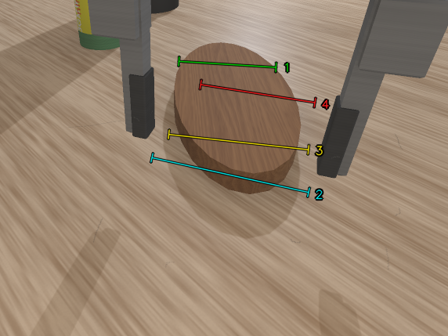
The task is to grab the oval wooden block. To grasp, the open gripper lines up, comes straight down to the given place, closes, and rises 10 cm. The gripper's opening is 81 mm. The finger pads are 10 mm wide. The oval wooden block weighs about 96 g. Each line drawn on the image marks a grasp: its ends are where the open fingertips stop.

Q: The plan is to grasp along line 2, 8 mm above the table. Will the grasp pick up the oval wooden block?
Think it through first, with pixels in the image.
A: Open fingertips: (151, 157) and (308, 192)
Way in: clear.
The fingers overlap it by 6 mm from their tips.
They meet a corner or a slope.
That's too steep for friction to hold.
Answer: No
